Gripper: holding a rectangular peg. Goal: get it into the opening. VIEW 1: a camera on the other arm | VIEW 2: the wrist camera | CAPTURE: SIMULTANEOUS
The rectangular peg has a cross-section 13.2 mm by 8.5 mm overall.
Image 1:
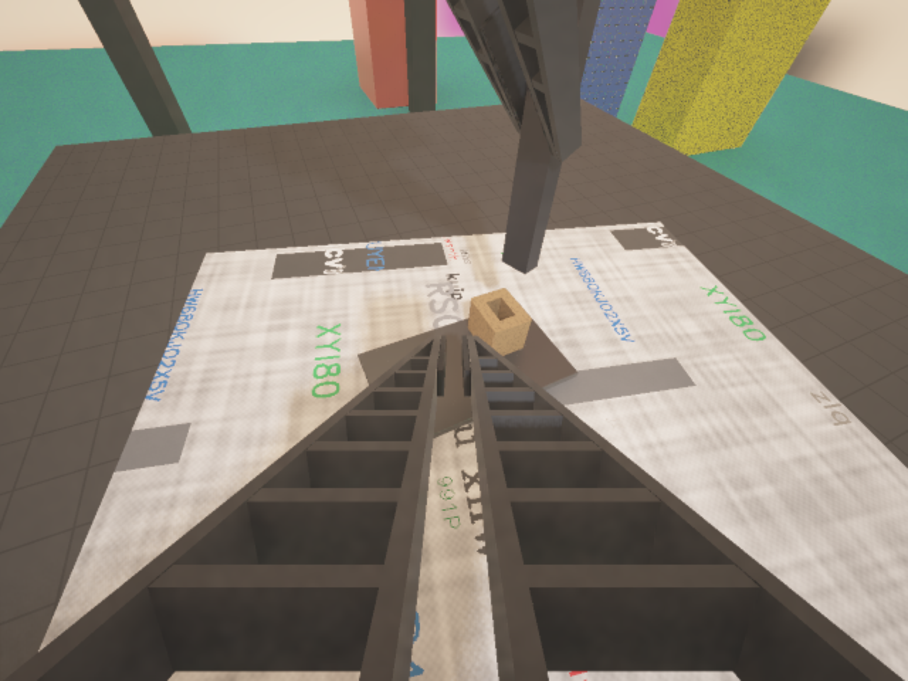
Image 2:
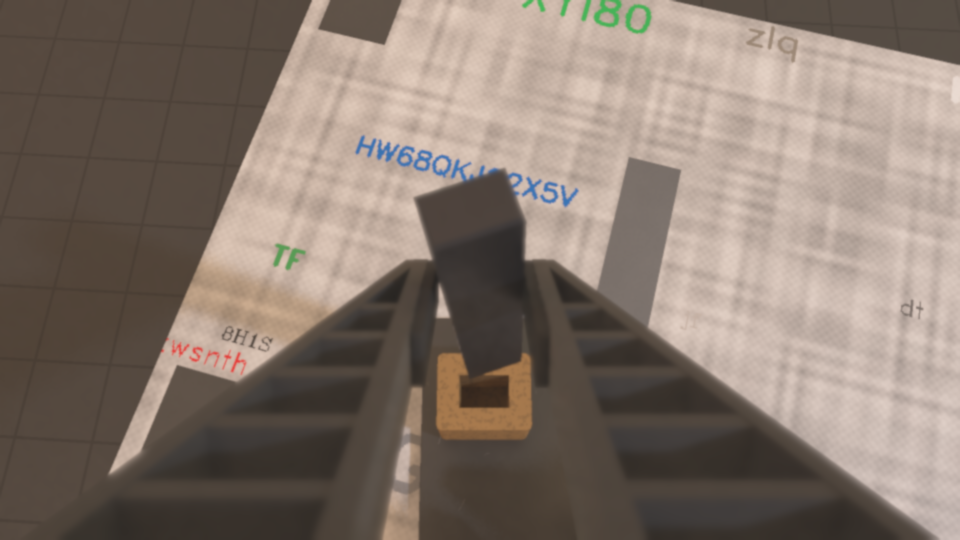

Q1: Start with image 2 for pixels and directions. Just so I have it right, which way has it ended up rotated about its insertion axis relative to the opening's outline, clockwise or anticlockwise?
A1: Anticlockwise
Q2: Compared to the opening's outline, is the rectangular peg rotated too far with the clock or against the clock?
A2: against
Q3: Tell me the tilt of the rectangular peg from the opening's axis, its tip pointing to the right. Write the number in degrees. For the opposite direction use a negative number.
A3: +3
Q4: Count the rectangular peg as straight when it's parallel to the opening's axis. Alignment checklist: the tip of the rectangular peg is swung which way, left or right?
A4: right
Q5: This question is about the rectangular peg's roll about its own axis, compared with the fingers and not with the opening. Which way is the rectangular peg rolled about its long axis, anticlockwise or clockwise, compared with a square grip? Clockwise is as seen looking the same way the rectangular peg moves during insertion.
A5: anticlockwise
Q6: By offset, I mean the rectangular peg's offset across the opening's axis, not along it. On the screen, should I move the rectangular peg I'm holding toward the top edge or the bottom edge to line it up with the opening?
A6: bottom
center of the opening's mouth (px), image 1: (500, 308)
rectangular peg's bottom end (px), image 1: (519, 265)
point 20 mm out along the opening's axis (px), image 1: (507, 277)
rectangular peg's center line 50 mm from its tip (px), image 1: (543, 141)
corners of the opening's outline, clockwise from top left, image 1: (485, 302), (501, 297), (515, 315), (499, 320)
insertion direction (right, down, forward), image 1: [-0.04, 0.65, 0.76]
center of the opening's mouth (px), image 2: (484, 391)
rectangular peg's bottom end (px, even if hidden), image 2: (489, 354)
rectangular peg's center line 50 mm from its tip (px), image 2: (480, 290)
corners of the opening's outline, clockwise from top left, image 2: (459, 374), (508, 374), (509, 407), (458, 407)
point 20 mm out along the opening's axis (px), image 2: (484, 376)
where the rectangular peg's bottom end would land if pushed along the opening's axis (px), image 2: (488, 375)
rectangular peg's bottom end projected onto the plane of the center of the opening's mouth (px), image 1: (509, 308)
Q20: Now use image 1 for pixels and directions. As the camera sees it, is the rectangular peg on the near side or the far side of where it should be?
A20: the far side
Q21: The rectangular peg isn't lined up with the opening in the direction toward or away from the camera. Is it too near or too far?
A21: Too far
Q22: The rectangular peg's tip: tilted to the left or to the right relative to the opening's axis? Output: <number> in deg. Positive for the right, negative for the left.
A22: +1
